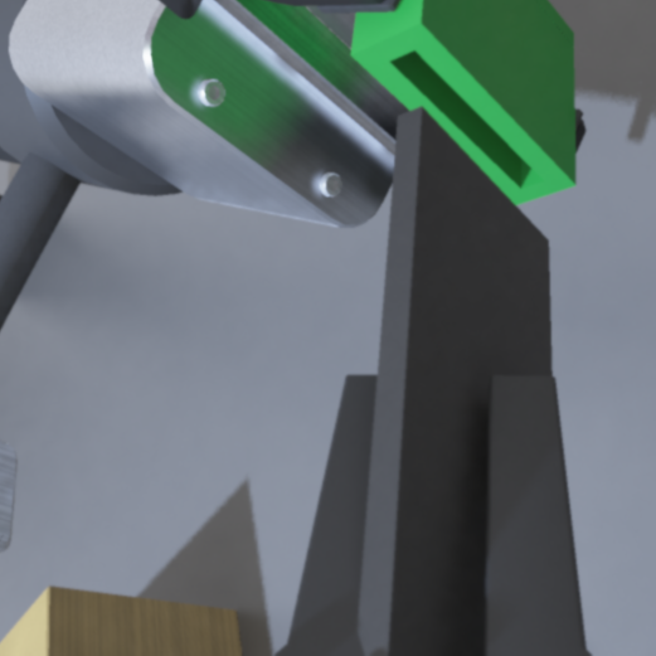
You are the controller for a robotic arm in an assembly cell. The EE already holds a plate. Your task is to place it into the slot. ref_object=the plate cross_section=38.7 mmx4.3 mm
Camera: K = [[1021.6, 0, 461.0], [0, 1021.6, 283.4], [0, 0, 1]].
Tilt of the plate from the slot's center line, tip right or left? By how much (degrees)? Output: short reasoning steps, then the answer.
Tip at (479, 182)
50 mm back along its center line: (473, 481)
If it were straight, that would be at (466, 488)
The difference has a component of 6.0 px right
At about 7.54 px/mm, that's 6.0 / 7.54 = 0.8 mm
Its tail end leans asin(0.8 / 50) = 1° that way, so its tip points left
Final answer: Left, 1°
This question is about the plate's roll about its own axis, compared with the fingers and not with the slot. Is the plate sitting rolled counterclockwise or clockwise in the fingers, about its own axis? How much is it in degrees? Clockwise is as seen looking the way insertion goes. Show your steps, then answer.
Across its tip, its midline runs from (467, 186) to (491, 177)
Square in the fingers, that would run from (465, 182) to (492, 182)
So it's rolled about 30° counterclockwise
Final answer: Counterclockwise, 30°
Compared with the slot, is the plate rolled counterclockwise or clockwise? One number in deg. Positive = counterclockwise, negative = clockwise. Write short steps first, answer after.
Across its tip, its midline runs from (467, 186) to (491, 177)
Matched to the slot, that would run from (468, 186) to (490, 177)
So it's rolled about 2° clockwise
Final answer: -2
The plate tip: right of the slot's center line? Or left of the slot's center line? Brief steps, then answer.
Tip at (479, 182), slot at (472, 125)
Gap along the axis ≈ 12.8 mm
Pushed straight in, it lands at (482, 117)
Its miss has a component of 9.1 px right
Scale that way ≈ 6.06 px/mm
Offset = 9.1 / 6.06 = 1.5 mm
Final answer: Right
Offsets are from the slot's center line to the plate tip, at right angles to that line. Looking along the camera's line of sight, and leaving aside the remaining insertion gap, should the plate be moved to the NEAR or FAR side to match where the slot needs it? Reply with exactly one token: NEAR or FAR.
FAR
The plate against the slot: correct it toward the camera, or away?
away
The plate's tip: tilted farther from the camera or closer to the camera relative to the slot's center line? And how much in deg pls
Farther, 3°
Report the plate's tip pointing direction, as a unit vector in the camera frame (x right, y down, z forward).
[0.03, -0.84, 0.54]
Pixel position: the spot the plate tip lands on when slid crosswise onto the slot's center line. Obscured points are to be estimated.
(469, 189)
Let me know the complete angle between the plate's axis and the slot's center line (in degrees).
3°
